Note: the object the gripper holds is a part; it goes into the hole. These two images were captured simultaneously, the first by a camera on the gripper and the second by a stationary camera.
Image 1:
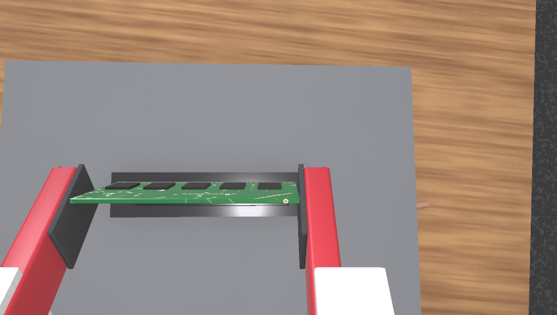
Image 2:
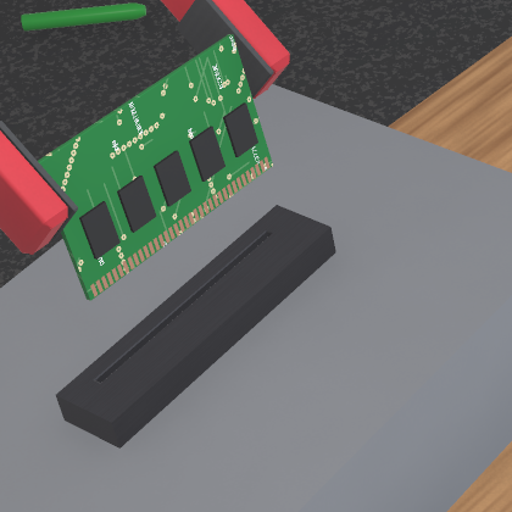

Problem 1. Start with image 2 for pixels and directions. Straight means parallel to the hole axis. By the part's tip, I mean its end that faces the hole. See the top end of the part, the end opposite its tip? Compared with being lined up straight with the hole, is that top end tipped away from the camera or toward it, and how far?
Away from the camera, 11 degrees.

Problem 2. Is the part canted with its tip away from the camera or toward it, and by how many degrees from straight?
Tip toward the camera, 11°

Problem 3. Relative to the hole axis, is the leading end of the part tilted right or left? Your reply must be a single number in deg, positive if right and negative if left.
4

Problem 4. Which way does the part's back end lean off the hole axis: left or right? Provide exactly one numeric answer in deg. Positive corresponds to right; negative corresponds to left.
-4

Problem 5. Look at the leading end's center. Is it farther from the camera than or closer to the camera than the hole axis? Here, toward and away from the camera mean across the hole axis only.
closer

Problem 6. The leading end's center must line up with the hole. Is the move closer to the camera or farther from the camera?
farther

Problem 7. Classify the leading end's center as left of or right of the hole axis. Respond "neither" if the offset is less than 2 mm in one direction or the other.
right
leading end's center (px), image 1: (206, 183)
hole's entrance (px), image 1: (212, 203)
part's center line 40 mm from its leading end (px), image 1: (186, 199)
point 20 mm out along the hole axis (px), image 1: (208, 202)
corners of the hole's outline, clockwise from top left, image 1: (136, 201), (285, 200), (285, 205), (136, 205)
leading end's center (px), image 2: (184, 230)
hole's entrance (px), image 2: (186, 303)
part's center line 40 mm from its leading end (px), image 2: (140, 104)
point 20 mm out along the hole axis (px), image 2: (172, 251)
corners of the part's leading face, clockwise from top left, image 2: (91, 297), (266, 167), (270, 168), (95, 298)
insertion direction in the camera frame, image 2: [0.06, 0.73, 0.68]
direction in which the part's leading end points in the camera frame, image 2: [0.18, 0.81, 0.55]
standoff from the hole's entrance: 31.5 mm
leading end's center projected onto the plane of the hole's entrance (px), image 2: (206, 313)
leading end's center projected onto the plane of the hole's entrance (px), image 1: (212, 187)
